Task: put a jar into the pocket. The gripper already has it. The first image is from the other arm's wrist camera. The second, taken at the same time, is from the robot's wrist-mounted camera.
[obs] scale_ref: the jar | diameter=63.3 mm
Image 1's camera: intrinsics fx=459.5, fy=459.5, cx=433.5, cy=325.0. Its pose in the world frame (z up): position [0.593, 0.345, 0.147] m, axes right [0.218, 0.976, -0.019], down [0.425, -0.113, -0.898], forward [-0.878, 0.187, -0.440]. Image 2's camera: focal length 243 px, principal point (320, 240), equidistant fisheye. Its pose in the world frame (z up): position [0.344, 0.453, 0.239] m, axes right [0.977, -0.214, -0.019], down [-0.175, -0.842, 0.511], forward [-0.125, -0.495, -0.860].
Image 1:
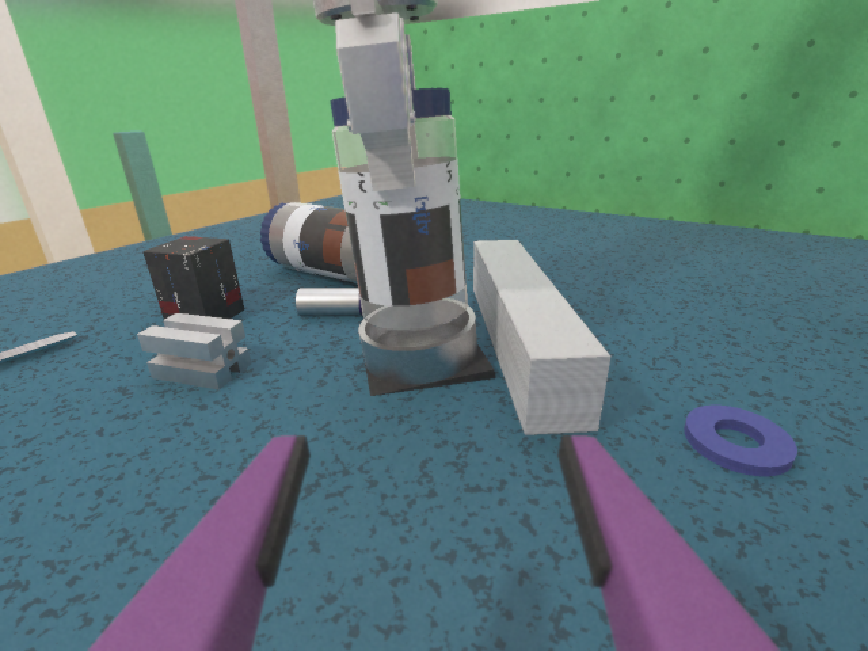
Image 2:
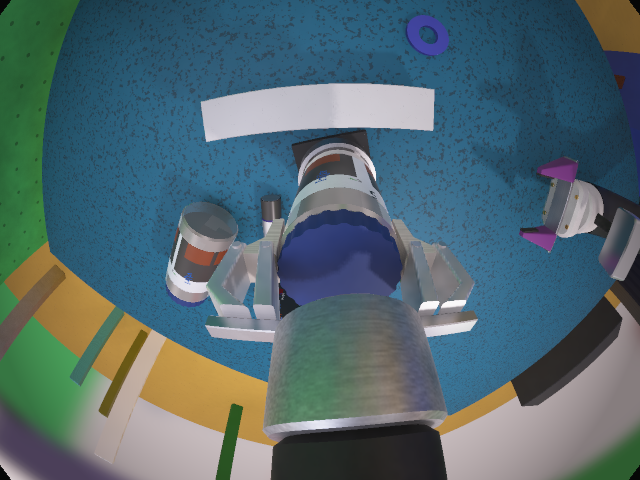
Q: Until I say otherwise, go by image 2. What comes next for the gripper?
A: Tilt the jar's back end 3° right, pivoting on its leading end. Then push it straight in.
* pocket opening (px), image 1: (416, 320)
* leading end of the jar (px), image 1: (415, 310)
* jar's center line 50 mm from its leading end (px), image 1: (406, 228)
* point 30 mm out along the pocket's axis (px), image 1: (410, 275)
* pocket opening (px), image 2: (337, 181)
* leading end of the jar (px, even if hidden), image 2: (338, 183)
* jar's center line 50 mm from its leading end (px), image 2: (338, 210)
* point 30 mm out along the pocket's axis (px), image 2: (339, 194)
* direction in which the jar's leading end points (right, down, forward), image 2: [0.06, -0.57, 0.82]
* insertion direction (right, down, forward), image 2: [0.00, -0.58, 0.81]
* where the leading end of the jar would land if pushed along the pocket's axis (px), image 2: (337, 180)
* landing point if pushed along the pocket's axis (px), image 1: (417, 320)
